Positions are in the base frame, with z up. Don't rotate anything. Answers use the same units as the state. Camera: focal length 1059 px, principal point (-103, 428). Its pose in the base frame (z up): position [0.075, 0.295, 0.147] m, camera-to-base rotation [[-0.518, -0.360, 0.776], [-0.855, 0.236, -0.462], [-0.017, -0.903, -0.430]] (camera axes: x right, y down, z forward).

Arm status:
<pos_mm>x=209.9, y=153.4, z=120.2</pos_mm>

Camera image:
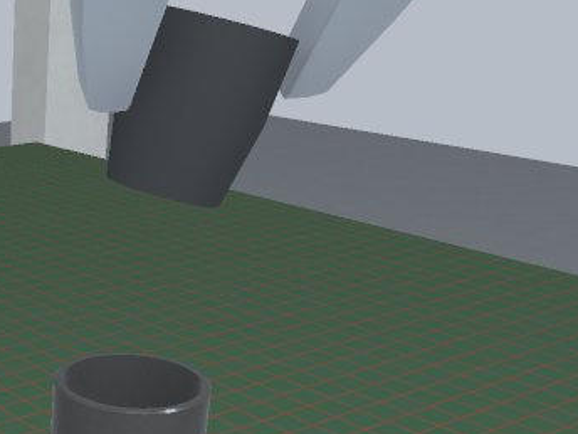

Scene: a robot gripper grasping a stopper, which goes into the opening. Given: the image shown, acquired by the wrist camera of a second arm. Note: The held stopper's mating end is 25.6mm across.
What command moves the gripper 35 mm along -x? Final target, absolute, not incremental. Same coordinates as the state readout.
x=174.9, y=153.4, z=120.2
